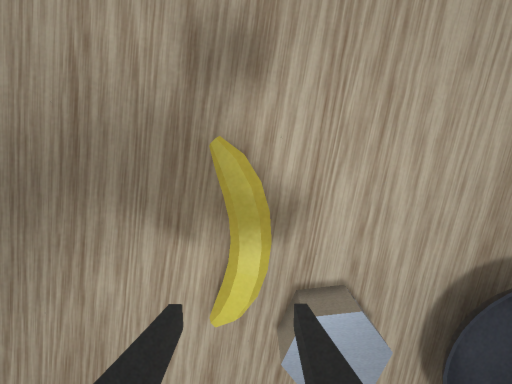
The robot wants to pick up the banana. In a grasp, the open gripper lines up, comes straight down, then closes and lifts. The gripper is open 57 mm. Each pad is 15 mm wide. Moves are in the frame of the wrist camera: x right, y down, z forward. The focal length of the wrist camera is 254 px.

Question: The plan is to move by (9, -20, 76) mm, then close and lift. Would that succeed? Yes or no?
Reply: Yes

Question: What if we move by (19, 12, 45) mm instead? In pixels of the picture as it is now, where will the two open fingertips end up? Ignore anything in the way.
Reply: (229, 300) and (311, 300)

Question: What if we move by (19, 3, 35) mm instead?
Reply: (227, 294) and (315, 293)

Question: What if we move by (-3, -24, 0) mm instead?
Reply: (176, 269) and (287, 268)

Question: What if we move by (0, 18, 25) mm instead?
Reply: (194, 324) and (287, 324)
